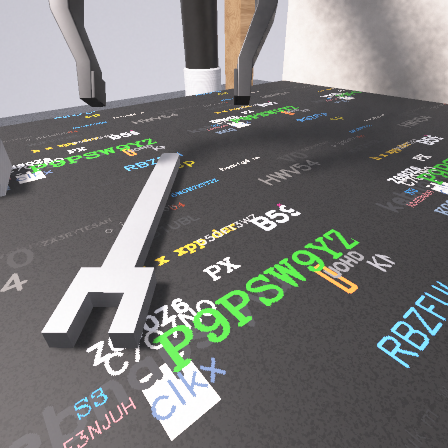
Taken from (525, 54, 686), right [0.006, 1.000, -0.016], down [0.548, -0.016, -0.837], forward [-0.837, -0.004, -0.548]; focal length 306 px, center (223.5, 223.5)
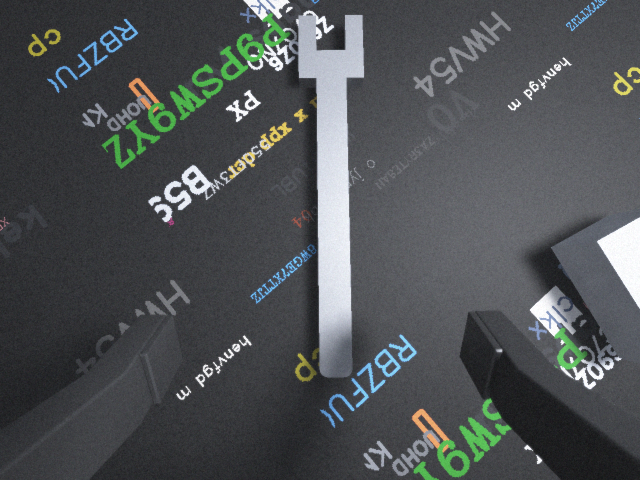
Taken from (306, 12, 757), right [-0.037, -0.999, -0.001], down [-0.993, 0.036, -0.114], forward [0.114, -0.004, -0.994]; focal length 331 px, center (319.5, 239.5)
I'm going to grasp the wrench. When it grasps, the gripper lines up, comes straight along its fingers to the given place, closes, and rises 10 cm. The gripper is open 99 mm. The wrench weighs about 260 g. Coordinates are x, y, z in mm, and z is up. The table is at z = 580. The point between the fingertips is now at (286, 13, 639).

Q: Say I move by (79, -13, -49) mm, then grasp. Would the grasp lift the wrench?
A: Yes.

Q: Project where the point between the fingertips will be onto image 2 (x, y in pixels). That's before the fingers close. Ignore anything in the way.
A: (339, 163)
